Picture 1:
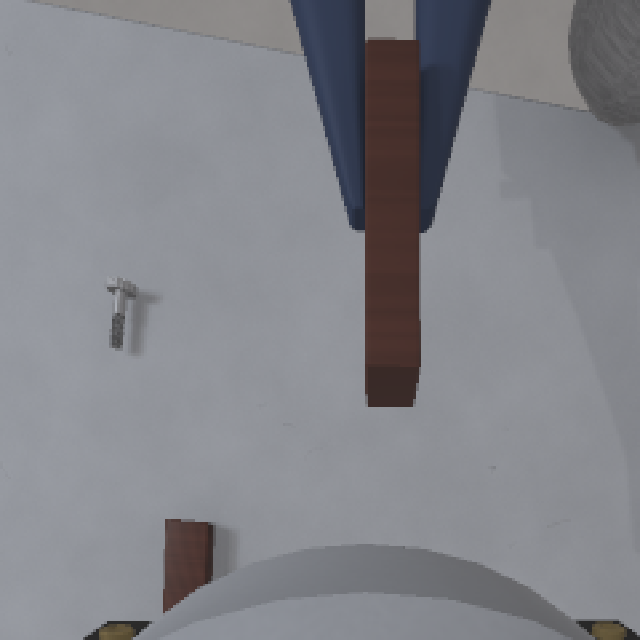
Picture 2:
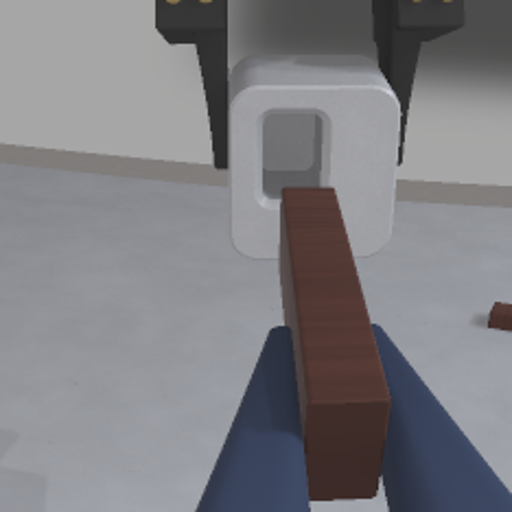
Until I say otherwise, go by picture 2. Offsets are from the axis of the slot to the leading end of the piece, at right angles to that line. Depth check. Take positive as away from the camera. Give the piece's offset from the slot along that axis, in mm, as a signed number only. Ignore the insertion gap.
-1.9
